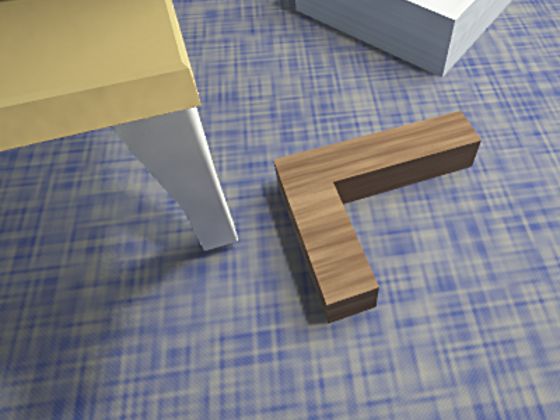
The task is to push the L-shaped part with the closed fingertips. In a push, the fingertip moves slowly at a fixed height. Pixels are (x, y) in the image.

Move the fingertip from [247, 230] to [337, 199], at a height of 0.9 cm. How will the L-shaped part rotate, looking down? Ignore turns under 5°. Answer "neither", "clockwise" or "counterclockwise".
neither
